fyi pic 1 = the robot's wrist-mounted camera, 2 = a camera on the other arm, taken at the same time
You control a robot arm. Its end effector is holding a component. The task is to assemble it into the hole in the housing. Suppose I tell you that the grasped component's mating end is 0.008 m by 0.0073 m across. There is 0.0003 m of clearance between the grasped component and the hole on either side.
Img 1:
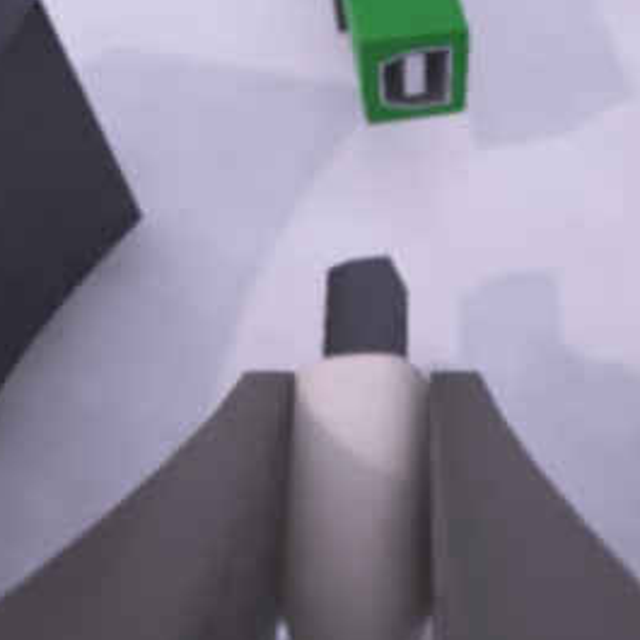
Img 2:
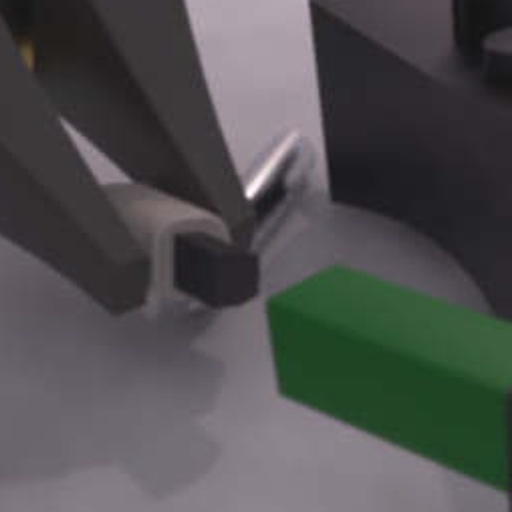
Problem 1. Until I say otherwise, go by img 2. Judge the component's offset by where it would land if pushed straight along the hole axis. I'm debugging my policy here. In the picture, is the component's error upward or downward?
Upward
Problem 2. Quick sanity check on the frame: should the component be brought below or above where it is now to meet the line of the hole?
Below
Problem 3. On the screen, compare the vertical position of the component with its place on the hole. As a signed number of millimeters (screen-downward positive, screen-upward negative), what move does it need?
+2.8 mm
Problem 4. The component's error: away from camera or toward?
Away from the camera.
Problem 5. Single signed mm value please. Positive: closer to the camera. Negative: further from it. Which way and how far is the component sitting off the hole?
-10.1
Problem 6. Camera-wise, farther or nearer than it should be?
Farther
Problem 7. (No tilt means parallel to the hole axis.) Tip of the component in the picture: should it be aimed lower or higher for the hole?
higher
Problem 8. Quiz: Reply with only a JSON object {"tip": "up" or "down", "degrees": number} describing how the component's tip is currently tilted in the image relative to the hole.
{"tip": "down", "degrees": 3.3}
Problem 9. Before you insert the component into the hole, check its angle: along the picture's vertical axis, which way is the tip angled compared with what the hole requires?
Down
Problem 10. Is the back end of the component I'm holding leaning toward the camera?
No.
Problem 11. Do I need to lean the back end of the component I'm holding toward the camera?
Yes.
